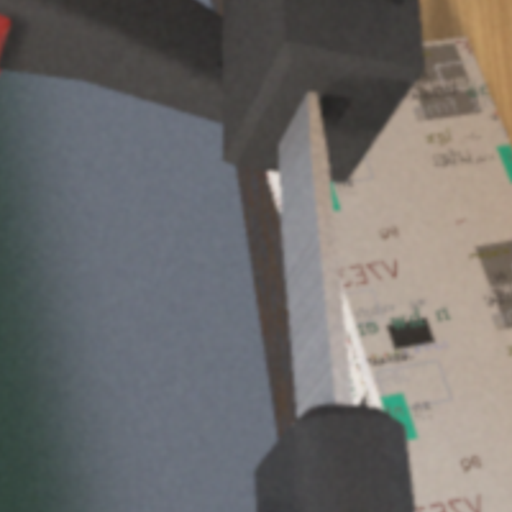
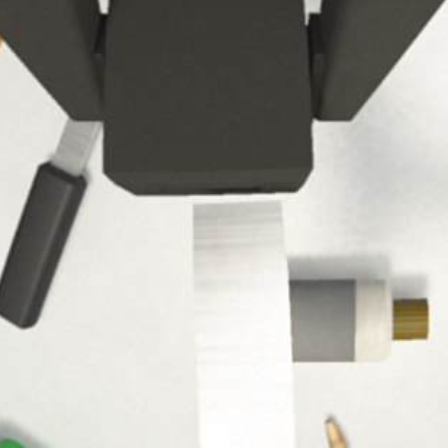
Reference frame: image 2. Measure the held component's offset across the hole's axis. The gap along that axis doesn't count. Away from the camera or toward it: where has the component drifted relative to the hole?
Toward it
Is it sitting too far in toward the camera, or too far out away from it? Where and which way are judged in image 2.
Too far in toward the camera
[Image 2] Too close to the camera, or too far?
Too close.
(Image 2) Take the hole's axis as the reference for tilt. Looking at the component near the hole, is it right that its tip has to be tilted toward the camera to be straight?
No
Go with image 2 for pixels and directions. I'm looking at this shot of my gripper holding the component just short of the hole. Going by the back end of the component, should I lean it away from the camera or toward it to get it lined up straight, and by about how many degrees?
Toward the camera, 3°
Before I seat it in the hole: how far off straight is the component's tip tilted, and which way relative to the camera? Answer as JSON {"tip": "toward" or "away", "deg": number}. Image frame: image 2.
{"tip": "toward", "deg": 3}
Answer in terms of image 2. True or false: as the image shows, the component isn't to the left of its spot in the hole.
True
